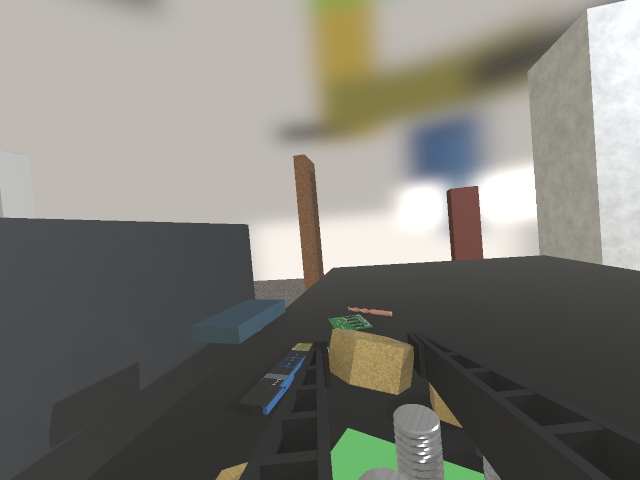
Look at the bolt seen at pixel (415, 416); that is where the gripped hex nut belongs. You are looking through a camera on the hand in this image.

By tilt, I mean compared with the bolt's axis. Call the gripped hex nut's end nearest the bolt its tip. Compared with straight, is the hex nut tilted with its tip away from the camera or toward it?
It's tilted with its tip toward the camera.
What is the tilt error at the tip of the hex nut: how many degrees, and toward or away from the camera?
16.2° toward the camera
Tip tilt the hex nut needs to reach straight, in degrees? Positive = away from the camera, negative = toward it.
+16.2°
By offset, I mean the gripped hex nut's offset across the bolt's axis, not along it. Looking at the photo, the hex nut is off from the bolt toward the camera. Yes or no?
Yes
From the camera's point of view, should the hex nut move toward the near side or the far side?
Toward the far side.
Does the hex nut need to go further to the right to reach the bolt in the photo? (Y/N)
Y
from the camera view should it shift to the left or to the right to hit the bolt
to the right
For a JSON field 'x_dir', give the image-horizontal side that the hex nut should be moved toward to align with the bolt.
right
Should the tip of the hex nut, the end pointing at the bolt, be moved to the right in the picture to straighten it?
Yes
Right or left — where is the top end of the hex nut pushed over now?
It is pushed over to the right.
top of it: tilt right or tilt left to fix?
left
